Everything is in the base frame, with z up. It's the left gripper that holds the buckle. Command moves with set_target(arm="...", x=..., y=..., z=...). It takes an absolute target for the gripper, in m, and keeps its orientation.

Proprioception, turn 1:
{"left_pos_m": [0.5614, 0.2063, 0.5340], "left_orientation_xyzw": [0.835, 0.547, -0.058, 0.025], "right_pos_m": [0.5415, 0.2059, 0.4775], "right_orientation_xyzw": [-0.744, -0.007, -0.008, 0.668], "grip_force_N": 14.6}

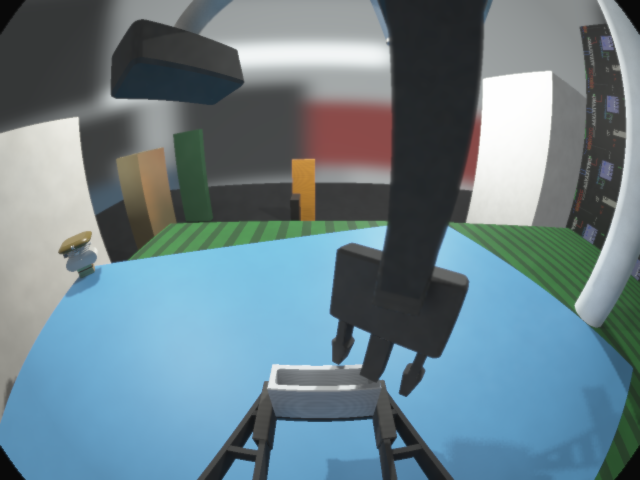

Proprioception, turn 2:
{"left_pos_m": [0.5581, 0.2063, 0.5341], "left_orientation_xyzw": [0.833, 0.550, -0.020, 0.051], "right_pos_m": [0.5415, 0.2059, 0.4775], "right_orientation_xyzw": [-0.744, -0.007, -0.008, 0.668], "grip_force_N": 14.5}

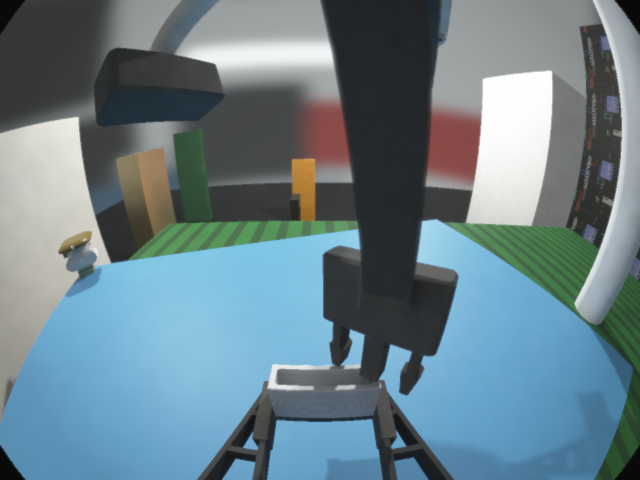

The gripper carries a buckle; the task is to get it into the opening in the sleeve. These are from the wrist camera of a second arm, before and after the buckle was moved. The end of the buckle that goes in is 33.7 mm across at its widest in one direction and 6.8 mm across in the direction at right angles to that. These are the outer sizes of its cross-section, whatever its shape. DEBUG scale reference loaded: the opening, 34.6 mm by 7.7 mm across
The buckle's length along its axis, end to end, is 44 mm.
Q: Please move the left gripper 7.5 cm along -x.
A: set_target(arm="left", x=0.4831, y=0.2063, z=0.5341)

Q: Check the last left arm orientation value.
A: [0.833, 0.550, -0.020, 0.051]
